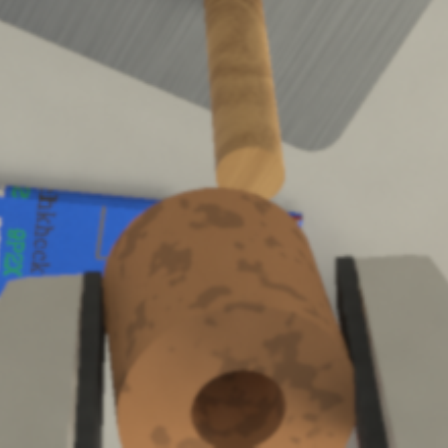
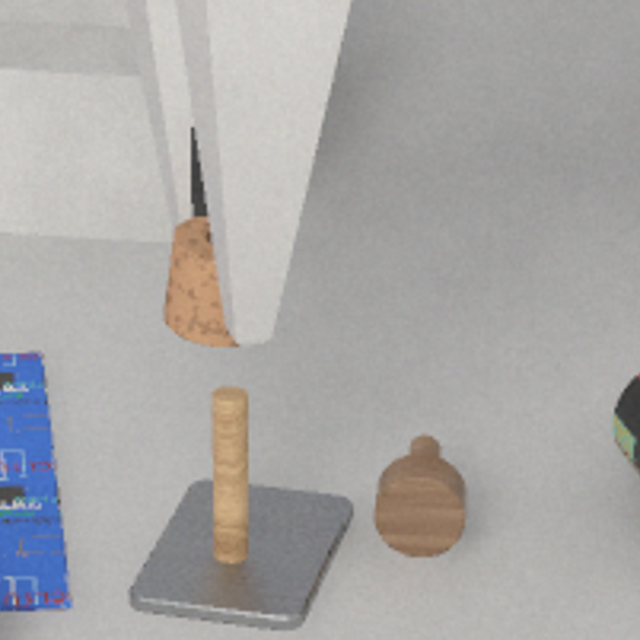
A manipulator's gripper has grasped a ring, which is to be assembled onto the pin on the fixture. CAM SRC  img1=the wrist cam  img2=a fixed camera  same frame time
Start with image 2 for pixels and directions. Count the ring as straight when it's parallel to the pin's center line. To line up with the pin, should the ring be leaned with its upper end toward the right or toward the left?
Its upper end should be leaned toward the left.

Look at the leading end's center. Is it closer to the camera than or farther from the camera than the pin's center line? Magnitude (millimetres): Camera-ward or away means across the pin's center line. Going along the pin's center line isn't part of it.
4.1 mm farther

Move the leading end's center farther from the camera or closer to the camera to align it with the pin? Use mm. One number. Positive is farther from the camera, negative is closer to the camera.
-4.1

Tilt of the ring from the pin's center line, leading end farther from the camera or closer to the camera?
farther

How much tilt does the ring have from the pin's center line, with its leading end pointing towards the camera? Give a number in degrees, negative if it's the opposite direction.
-4
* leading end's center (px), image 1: (208, 280)
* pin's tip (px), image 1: (250, 176)
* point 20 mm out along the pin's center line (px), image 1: (265, 317)
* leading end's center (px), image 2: (214, 323)
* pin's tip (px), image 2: (229, 394)
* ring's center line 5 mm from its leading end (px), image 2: (217, 300)
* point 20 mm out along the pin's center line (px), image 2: (229, 297)
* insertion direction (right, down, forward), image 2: [0.04, 0.94, 0.34]
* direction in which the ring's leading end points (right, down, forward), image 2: [-0.08, 0.91, 0.42]
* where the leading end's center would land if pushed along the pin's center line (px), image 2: (215, 385)
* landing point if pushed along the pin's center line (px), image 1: (203, 191)
